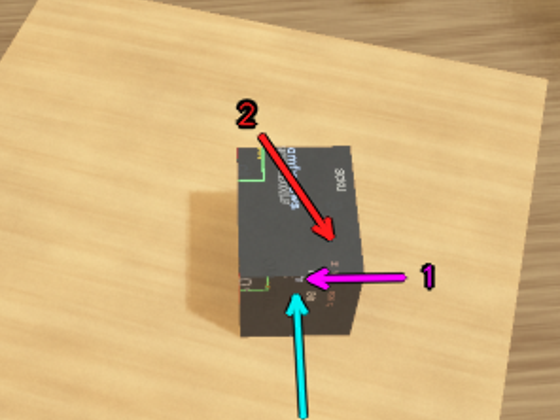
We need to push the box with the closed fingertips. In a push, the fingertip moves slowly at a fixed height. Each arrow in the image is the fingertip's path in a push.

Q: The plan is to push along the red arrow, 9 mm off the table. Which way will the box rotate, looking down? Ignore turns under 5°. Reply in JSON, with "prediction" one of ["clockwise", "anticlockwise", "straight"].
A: {"prediction": "clockwise"}
